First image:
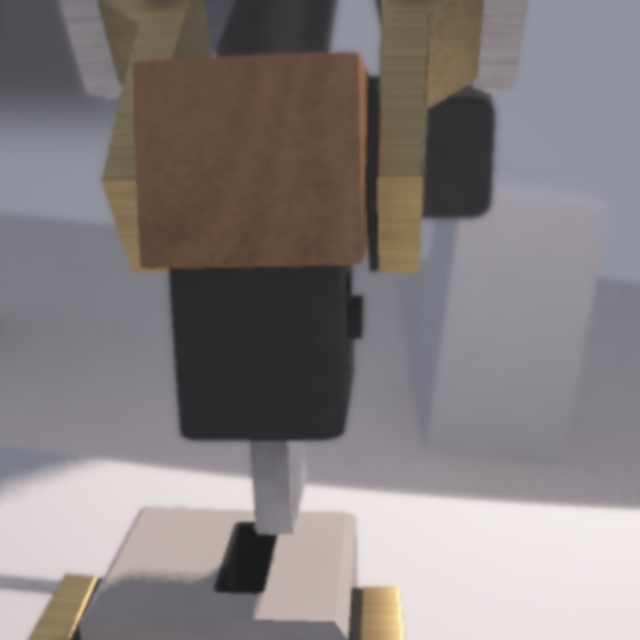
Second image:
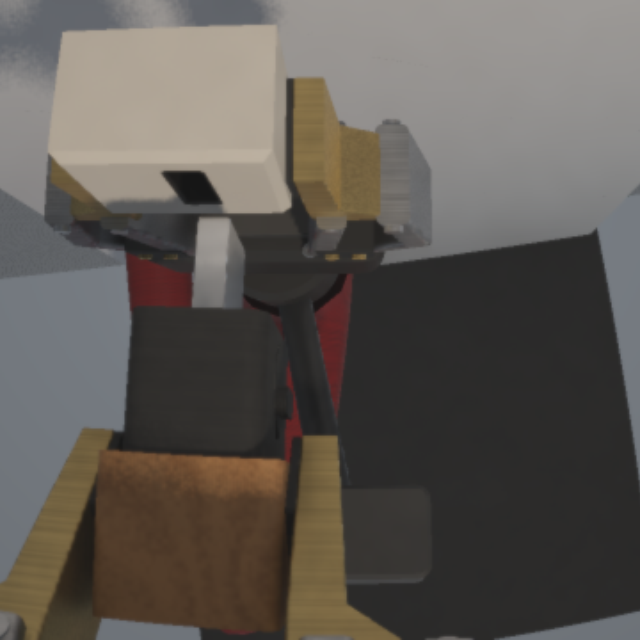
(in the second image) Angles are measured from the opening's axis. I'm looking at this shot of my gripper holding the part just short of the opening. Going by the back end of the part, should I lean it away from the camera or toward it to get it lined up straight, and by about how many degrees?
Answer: Away from the camera, 4.2°
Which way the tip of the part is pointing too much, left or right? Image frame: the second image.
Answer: It points too much to the right.
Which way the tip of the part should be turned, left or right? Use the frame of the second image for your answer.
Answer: It should be turned to the left.
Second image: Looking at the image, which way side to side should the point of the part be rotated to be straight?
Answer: Left
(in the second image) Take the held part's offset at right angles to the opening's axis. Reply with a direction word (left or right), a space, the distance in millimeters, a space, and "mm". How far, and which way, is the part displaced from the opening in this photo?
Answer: right 5.7 mm
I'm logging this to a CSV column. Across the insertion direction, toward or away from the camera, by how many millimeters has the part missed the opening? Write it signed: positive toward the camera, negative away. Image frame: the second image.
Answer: 1.2
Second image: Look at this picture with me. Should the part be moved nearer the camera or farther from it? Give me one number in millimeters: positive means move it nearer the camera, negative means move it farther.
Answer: -1.2 mm
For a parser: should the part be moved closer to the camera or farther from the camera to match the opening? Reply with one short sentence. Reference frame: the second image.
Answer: It should be moved farther from the camera.
